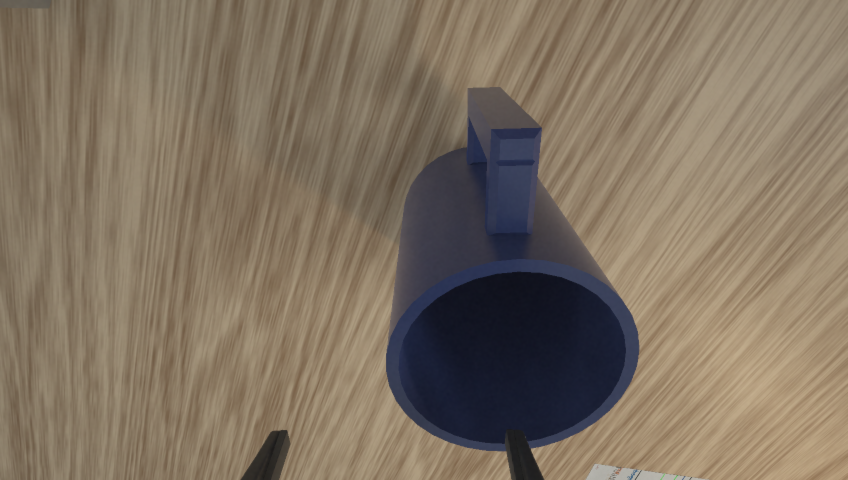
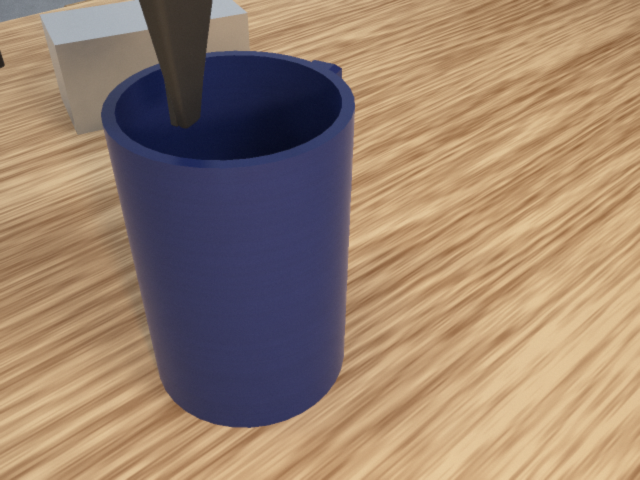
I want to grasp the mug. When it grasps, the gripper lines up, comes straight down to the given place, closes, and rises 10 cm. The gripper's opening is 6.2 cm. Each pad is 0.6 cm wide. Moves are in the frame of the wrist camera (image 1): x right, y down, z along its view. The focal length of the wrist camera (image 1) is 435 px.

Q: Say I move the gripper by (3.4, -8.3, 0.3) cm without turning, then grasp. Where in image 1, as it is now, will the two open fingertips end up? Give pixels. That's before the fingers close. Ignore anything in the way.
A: (408, 150) and (619, 148)

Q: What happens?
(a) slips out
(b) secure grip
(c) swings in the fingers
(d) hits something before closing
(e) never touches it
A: b

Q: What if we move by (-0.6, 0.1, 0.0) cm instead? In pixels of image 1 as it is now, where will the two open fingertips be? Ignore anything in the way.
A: (269, 439) and (484, 439)

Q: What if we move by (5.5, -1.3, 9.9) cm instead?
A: (455, 323) and (576, 322)
